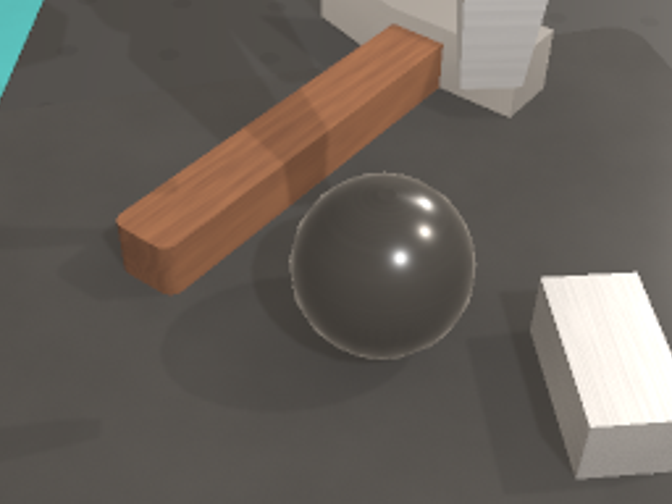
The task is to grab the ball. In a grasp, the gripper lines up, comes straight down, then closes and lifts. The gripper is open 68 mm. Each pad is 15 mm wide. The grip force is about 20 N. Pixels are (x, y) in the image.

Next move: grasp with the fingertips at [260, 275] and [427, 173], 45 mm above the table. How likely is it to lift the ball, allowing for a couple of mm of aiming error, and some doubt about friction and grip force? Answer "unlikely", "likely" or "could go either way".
could go either way
